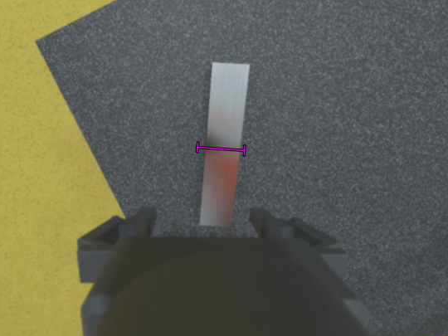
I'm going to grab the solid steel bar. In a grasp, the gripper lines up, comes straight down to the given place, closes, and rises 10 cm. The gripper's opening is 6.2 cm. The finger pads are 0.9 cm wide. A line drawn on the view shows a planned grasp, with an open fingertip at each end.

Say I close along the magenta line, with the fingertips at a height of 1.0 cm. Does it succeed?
Yes.
